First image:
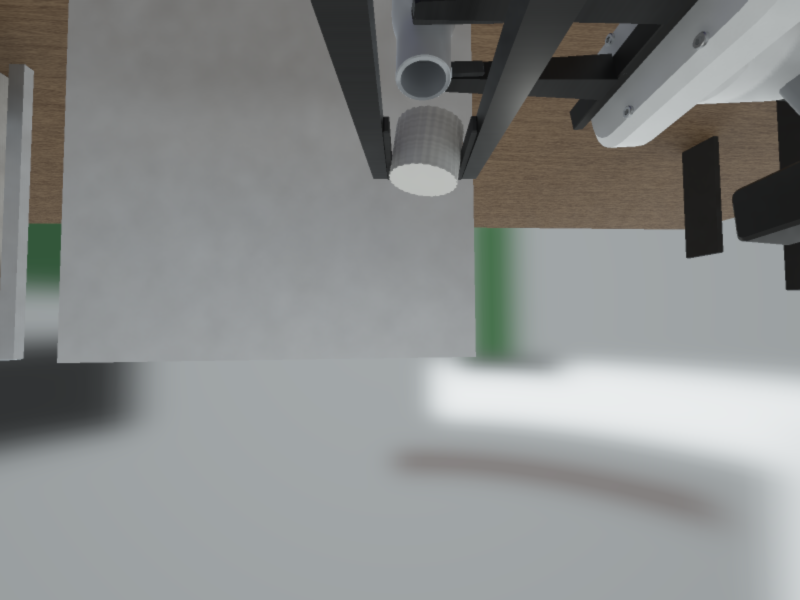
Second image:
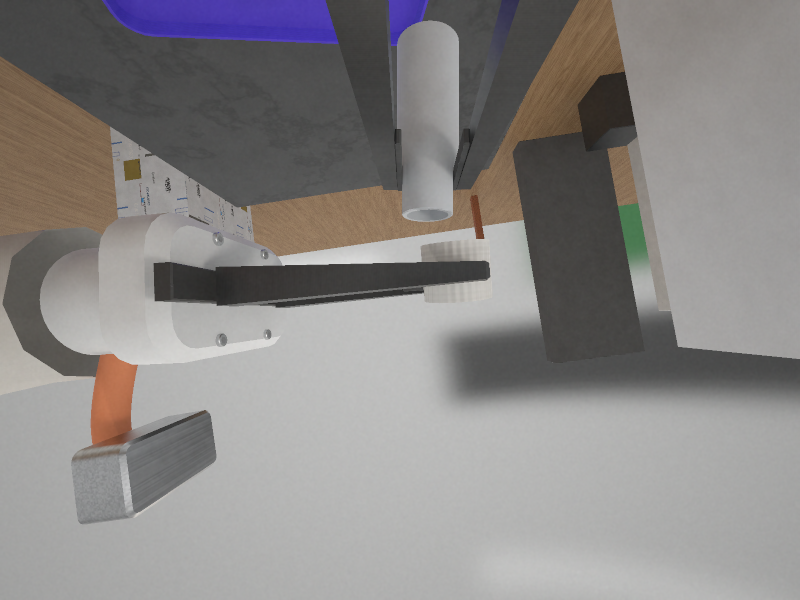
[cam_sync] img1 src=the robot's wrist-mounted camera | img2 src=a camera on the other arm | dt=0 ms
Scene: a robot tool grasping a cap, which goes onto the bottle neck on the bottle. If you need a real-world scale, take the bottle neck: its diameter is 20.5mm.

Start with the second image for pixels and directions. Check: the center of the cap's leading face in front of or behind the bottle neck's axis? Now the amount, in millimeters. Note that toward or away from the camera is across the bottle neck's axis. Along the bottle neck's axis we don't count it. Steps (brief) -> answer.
The second image: leading end at [454, 243], bottle neck at [427, 215]
The first image: leading end at [430, 128], bottle neck at [423, 80]
Let g be the gap along the axis, d the offset away from the second image's camera, and s the offset to the right in the second image
s ≈ 10.6 mm
In the second image it looks 10.6 mm out along the axis: 0.97 g + 0.26 d - 0.01 s = 10.6
In the first image it looks 3.0 mm across the axis (right is positive): -1.0 d - 0.04 s = 3.0
Solving: g = 12.0 mm, d = -3.4 mm
=> In front, 3.4 mm
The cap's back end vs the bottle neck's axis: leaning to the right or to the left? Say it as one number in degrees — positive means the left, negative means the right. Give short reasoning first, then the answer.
Leading end at [454, 243]
20 mm back along its center line: [457, 294]
If it were straight, that would be at [454, 294]
The difference has a component of 3.7 px to the right
At about 2.59 px/mm, that's 3.7 / 2.59 = 1.4 mm
Its back end leans asin(1.4 / 20) = 4° that way, so its leading end points to the left
=> -4
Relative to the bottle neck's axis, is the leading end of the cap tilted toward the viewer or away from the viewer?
Toward
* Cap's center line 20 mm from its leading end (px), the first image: [423, 176]
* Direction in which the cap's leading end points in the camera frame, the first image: [0.14, -0.98, 0.11]
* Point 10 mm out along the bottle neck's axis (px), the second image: [427, 240]
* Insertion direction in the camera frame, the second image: [0.00, -1.00, 0.02]
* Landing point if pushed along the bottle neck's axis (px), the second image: [454, 212]
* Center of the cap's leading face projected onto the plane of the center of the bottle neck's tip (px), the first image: [430, 101]
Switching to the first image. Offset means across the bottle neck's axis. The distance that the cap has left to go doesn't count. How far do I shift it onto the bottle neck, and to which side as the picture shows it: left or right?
2.9 mm to the left
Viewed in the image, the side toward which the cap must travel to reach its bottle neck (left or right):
Left
